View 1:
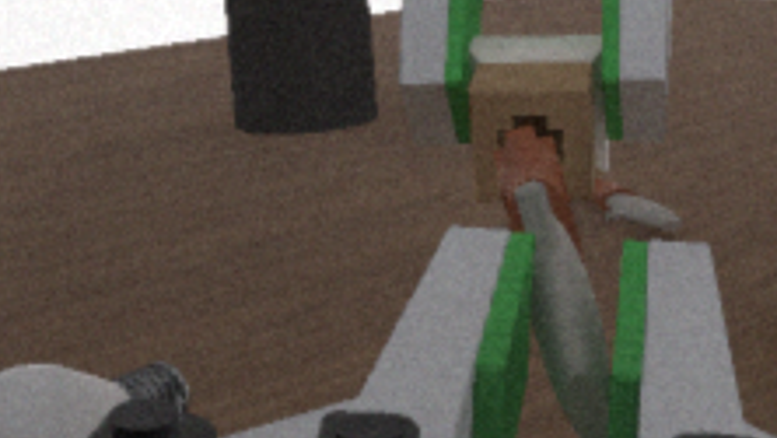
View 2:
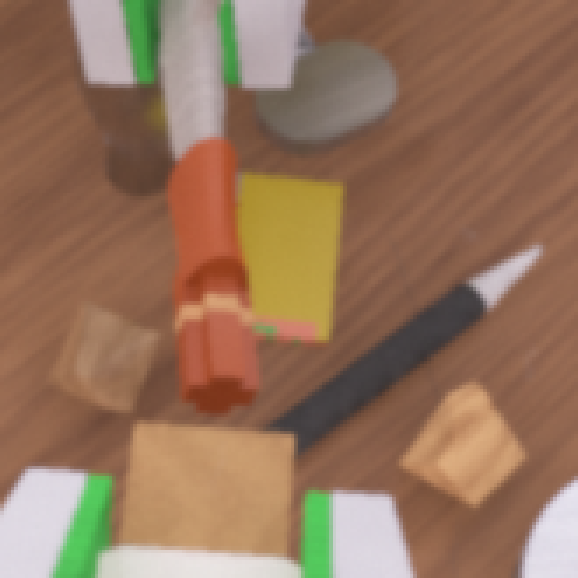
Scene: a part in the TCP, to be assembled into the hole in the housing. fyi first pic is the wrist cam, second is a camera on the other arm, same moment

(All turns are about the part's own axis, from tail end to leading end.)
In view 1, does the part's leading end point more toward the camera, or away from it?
away
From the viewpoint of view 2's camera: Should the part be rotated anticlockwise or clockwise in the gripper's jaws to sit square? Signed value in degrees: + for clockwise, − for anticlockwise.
-18
